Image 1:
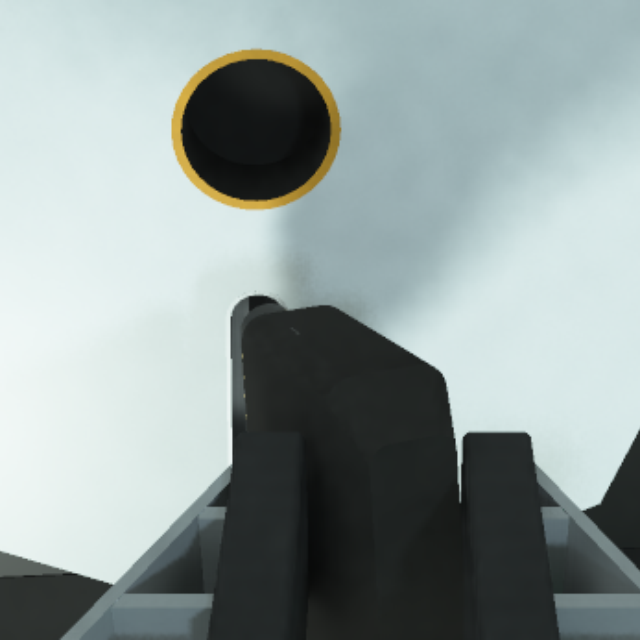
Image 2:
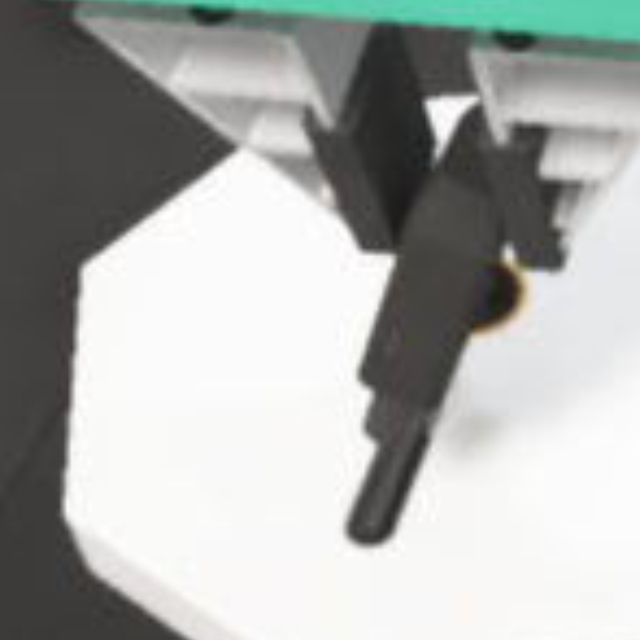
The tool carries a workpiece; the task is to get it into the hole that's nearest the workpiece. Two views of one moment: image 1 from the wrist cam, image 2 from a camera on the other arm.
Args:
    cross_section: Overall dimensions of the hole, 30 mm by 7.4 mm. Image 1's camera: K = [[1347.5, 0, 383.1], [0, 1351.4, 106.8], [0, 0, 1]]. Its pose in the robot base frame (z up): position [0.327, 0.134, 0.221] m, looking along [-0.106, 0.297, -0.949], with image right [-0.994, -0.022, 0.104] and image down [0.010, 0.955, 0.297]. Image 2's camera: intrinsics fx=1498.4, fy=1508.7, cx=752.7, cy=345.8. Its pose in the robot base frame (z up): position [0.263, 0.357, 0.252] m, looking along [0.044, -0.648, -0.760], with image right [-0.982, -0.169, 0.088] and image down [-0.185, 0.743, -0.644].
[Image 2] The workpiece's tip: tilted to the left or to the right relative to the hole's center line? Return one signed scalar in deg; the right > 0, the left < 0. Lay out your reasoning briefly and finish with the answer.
Tip at (406, 382)
30 mm back along its center line: (461, 233)
If it were straight, that would be at (386, 244)
The difference has a component of 75.8 px to the right
At about 7.35 px/mm, that's 75.8 / 7.35 = 10.3 mm
Its back end leans asin(10.3 / 30) = 20° that way, so its tip points to the left
Answer: -20
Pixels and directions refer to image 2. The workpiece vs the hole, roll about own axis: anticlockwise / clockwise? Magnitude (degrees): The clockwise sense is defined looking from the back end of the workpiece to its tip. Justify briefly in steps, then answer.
Across its tip, its midline runs from (383, 373) to (428, 390)
Matched to the hole, that would run from (383, 373) to (428, 391)
So it's rolled about 1° anticlockwise
Answer: anticlockwise, 1°
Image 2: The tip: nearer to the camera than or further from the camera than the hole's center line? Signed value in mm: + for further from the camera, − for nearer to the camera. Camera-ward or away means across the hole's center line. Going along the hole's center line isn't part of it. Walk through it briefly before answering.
Image 2: tip at (406, 382), hole at (394, 466)
Image 1: tip at (272, 419), hole at (258, 394)
Let g be the gap along the axis, d the offset away from image 2's camera, and s the offset to the right in image 2
s ≈ 3.6 mm
In image 2 it looks 12.3 mm out along the axis: 0.59 g + 0.81 d - 0.01 s = 12.3
In image 1 it looks 3.2 mm out along the axis: 0.49 g - 0.8 d - 0.35 s = 3.2
Solving: g = 15.5 mm, d = 3.9 mm
Answer: 3.9
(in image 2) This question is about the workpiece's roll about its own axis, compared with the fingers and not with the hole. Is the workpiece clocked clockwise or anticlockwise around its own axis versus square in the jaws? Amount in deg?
anticlockwise, 3°
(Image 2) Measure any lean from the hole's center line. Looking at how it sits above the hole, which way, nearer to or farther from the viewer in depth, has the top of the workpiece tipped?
Away from the viewer
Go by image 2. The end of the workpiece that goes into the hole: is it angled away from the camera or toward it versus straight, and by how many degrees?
Toward the camera, 5°
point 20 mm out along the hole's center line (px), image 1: (260, 475)
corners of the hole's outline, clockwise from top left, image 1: (230, 296), (285, 295), (285, 487), (232, 489)
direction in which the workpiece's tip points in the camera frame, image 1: [-0.38, -0.07, 0.92]
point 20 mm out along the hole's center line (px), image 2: (381, 387)
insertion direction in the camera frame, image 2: [-0.09, 0.64, 0.76]
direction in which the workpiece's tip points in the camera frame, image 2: [-0.39, 0.71, 0.59]
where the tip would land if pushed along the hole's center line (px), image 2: (414, 443)
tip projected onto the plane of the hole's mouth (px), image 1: (270, 361)
